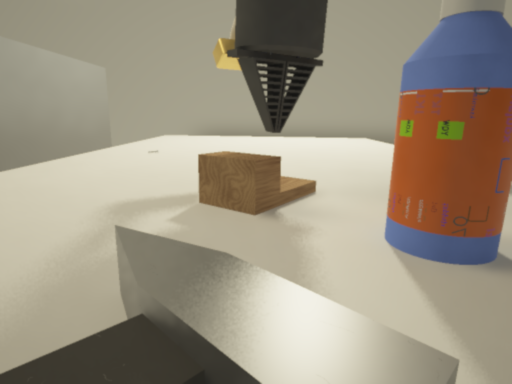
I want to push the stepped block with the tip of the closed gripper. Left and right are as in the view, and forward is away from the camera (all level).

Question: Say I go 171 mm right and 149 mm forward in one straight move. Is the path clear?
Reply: No
